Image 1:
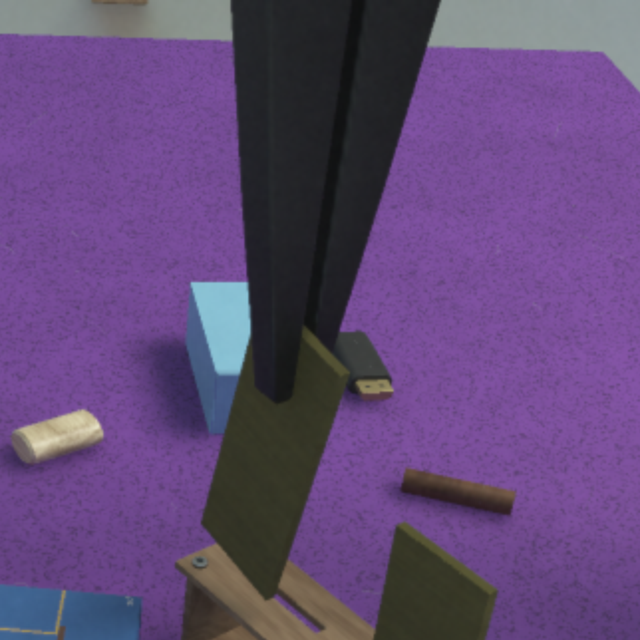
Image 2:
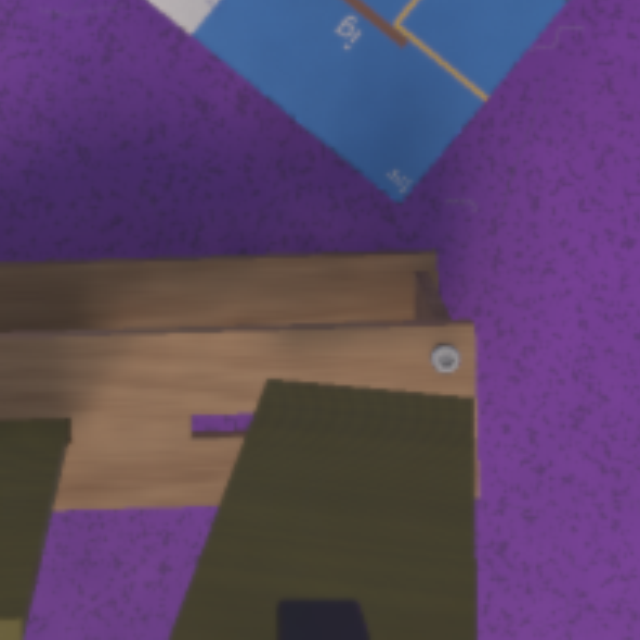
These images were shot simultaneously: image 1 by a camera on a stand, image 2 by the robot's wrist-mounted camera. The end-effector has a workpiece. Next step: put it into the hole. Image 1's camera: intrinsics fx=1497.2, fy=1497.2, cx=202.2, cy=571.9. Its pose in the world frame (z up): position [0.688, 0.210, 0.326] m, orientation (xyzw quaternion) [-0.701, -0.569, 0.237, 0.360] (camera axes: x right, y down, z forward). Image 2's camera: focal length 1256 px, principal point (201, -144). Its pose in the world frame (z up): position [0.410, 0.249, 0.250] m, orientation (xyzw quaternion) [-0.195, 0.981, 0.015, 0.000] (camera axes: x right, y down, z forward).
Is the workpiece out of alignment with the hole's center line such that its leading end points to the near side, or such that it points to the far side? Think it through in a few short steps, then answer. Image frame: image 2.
Leading end at (369, 397)
50 mm back along its center line: (339, 562)
If it were straight, that would be at (418, 576)
The difference has a component of 24.1 px to the near side
At about 7.67 px/mm, that's 24.1 / 7.67 = 3.1 mm
Its back end leans asin(3.1 / 50) = 4° that way, so its leading end points to the far side
Final answer: Far side
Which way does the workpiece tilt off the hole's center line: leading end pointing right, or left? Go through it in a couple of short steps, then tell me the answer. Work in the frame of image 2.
Leading end at (369, 397)
50 mm back along its center line: (339, 562)
If it were straight, that would be at (418, 576)
The difference has a component of 74.5 px left
At about 7.76 px/mm, that's 74.5 / 7.76 = 9.6 mm
Its back end leans asin(9.6 / 50) = 11° that way, so its leading end points right
Final answer: Right
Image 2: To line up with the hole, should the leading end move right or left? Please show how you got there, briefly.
Leading end at (369, 397), hole at (291, 424)
Gap along the axis ≈ 10.8 mm
Pushed straight in, it lands at (361, 369)
Its miss has a component of 79.8 px right
Scale that way ≈ 5.65 px/mm
Offset = 79.8 / 5.65 = 14.1 mm
Final answer: Left
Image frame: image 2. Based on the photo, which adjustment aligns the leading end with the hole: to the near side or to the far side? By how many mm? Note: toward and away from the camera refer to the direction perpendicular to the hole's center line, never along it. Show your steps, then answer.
Image 2: leading end at (369, 397), hole at (291, 424)
Image 1: leading end at (237, 560), hole at (283, 598)
Let g be the gap along the axis, d the offset away from image 2's camera, and s the offset to the right in image 2
s ≈ 14.1 mm
In image 2 it looks -2.5 mm out along the axis: 0.44 g + 0.9 d - 0.06 s = -2.5
In image 1 it looks 9.6 mm out along the axis: 0.77 g + 0.53 d + 0.36 s = 9.6
Solving: g = 10.8 mm, d = -7.1 mm
Final answer: Far side, 7.1 mm
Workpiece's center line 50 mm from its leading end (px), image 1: (271, 445)
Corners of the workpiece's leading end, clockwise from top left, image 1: (200, 523), (209, 520), (274, 597), (265, 601)
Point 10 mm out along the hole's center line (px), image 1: (287, 573)
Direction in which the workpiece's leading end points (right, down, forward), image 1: [-0.18, 0.64, 0.75]
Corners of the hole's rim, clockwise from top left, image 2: (191, 416), (390, 410), (390, 433), (192, 438)
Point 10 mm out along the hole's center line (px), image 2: (294, 453)
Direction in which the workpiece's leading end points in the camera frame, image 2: [0.21, 0.00, 0.98]
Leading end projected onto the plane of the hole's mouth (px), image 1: (233, 587)
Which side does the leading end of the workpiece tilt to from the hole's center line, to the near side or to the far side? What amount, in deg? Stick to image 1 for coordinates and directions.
Far side, 9°
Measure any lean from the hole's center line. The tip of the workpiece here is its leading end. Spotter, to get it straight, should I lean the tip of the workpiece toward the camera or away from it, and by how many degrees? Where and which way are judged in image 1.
Toward the camera, 9°
